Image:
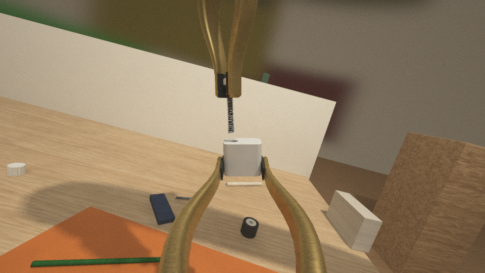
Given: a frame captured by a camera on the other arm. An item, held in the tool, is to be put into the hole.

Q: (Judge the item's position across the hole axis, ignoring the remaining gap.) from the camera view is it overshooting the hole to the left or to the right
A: to the left
